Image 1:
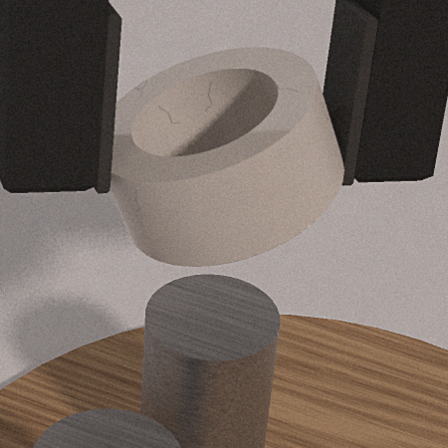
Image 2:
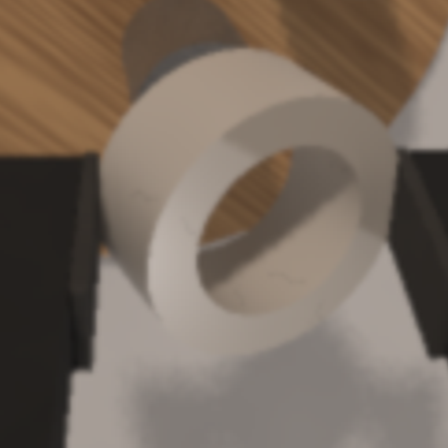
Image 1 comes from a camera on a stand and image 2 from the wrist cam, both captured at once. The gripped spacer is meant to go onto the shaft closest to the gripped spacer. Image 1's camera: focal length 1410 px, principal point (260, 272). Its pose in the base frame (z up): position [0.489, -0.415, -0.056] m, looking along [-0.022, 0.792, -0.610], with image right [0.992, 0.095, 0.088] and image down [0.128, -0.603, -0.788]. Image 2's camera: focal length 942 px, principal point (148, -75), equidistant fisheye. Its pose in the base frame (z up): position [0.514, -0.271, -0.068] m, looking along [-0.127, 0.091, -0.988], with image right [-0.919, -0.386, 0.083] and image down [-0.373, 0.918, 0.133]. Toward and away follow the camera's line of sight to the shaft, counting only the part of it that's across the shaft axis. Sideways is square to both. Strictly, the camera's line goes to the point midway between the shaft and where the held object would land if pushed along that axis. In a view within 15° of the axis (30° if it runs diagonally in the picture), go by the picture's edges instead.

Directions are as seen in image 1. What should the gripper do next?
Tilt the gripped spacer's tail end 21° right, pivoting on its leading end. Move the gripped spacer 0.002 m left and 0.001 m closer to the camera. Then push it straight on.
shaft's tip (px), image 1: (212, 315)
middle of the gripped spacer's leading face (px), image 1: (235, 195)
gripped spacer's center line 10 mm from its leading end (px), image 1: (216, 143)
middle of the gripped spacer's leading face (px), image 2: (217, 174)
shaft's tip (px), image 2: (207, 113)
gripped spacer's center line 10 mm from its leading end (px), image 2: (257, 210)
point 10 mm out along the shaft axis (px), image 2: (217, 135)
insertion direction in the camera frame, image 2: [-0.08, -0.13, 0.99]
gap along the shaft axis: 0.024 m
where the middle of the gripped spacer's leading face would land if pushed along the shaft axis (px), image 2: (194, 115)
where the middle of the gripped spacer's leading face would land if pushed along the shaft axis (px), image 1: (224, 313)

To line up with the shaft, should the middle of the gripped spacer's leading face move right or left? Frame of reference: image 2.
right

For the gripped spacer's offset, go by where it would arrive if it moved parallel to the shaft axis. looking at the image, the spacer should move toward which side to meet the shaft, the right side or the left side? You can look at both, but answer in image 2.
the right side
